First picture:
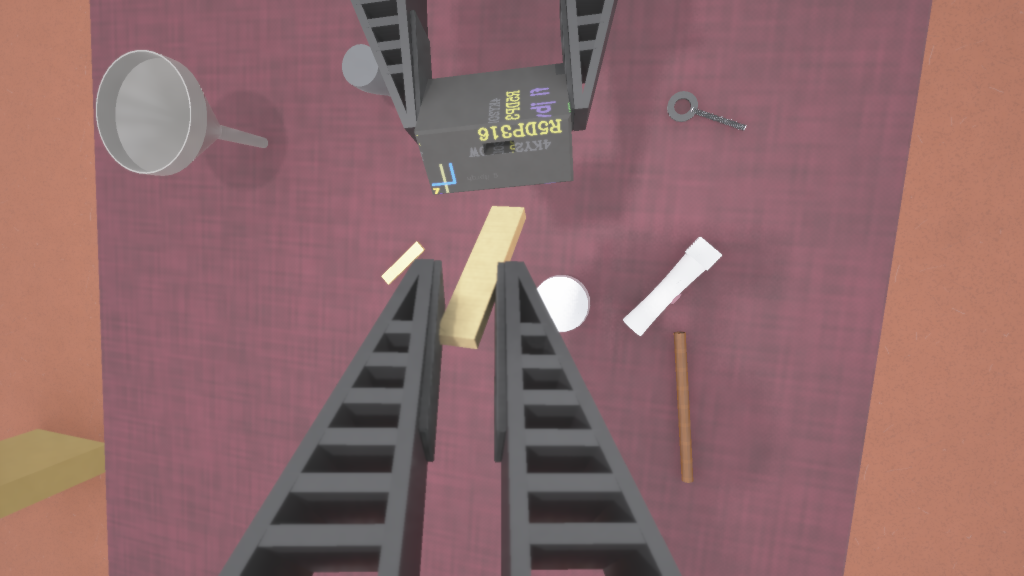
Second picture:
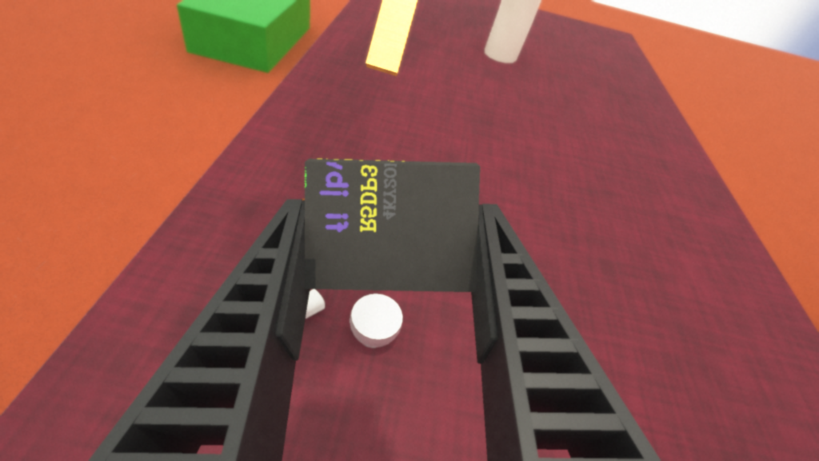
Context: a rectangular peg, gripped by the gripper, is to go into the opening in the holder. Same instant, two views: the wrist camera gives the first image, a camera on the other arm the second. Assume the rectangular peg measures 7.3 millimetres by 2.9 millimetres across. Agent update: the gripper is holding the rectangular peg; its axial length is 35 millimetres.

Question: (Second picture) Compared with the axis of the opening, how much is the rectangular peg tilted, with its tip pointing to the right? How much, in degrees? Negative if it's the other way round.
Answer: -15
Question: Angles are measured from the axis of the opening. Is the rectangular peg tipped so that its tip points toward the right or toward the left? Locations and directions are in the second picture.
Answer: Its tip points toward the left.
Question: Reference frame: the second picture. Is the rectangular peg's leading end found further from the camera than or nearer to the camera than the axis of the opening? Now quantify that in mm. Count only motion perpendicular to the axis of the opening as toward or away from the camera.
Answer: Further, 2.9 mm
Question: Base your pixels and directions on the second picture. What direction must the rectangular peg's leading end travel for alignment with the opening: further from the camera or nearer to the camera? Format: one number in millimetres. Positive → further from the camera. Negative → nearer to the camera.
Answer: -2.9
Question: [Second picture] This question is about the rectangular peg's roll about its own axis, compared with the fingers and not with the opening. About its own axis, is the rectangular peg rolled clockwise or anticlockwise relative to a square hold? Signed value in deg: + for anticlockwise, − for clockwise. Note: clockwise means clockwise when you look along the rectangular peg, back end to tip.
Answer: 13
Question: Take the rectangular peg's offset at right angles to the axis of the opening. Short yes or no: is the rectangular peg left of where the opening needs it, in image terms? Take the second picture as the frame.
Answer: Yes
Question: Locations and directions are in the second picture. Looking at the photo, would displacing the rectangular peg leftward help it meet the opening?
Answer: No
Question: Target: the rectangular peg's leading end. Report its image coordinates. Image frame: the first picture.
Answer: (509, 211)
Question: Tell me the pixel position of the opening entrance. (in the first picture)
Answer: (499, 147)
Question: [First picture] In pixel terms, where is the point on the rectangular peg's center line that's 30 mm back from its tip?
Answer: (465, 318)
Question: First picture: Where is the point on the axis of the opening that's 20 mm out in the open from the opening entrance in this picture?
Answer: (496, 198)
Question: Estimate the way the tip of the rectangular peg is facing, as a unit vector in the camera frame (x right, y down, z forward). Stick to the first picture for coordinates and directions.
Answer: [0.26, -0.73, 0.63]
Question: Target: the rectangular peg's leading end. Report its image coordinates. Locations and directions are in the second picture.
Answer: (381, 69)
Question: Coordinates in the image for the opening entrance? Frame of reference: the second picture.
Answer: (389, 162)
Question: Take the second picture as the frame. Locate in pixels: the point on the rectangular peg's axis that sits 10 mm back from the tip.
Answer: (393, 26)
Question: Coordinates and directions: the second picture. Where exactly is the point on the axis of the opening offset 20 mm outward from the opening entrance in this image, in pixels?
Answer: (391, 72)
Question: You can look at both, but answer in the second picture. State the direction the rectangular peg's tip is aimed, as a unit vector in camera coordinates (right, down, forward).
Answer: [-0.27, 0.96, 0.07]
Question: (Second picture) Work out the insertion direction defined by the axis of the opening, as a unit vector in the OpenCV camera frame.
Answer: [-0.02, 1.00, 0.08]
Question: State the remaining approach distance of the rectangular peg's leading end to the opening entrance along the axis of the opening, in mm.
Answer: 21.5 mm
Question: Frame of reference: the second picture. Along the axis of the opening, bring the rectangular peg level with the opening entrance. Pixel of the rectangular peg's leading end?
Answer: (379, 163)
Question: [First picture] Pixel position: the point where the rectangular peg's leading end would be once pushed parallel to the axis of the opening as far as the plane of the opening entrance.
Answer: (510, 156)
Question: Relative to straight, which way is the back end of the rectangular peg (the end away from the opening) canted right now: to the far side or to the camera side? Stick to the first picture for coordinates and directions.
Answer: Far side
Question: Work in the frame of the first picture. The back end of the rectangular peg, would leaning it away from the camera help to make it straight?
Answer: No
